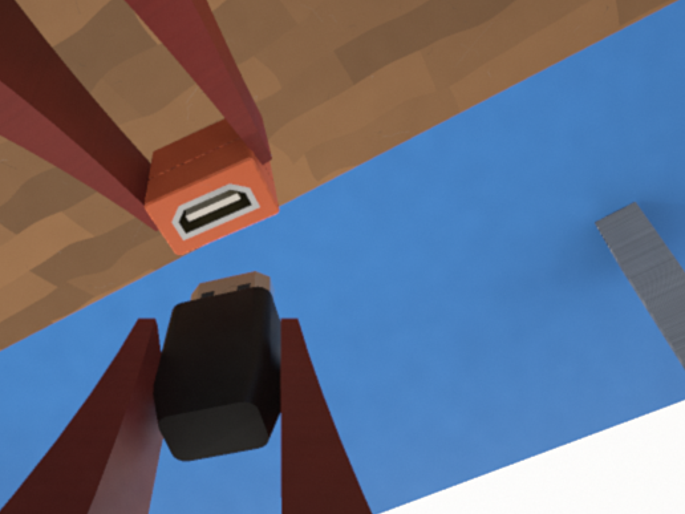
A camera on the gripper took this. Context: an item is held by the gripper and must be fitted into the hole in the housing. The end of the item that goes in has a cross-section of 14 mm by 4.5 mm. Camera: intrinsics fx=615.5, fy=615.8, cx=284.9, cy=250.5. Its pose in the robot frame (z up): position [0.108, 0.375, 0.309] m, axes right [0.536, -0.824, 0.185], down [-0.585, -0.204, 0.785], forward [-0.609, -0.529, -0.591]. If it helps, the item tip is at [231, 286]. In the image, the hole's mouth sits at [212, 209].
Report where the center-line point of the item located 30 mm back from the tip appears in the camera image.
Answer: [215, 417]
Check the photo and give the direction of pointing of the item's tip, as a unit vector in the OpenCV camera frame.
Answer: [-0.01, -0.51, 0.86]
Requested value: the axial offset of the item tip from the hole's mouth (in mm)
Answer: 20 mm
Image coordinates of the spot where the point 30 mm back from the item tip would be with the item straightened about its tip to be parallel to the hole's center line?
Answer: [240, 427]
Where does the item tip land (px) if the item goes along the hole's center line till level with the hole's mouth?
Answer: [227, 224]
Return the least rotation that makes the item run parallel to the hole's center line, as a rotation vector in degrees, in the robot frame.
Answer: [7, -1, -1]
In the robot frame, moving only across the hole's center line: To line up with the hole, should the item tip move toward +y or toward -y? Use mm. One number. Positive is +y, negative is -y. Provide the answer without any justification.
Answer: 4
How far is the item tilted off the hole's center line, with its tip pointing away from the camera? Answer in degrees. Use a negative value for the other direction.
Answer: 4
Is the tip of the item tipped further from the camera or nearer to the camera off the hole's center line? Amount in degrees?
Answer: Further, 4°
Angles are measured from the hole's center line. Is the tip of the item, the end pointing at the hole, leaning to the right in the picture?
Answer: Yes
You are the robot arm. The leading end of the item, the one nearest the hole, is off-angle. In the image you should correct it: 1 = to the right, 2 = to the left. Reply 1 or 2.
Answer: 2
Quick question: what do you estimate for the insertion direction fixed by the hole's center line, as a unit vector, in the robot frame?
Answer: [-0.22, -0.23, -0.95]
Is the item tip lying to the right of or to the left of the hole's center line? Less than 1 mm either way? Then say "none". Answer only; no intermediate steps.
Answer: Right
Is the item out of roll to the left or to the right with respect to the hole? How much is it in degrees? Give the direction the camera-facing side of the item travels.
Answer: Right, 9°
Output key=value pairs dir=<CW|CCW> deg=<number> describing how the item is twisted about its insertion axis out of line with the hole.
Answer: dir=CW deg=9
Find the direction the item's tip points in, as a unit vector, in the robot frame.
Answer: [-0.23, -0.34, -0.91]
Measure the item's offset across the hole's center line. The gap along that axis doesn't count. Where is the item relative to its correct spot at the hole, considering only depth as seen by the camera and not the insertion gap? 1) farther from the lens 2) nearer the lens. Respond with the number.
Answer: 1
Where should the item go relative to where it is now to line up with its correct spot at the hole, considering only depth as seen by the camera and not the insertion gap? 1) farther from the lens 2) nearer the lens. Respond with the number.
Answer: 2
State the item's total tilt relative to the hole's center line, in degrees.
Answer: 7°
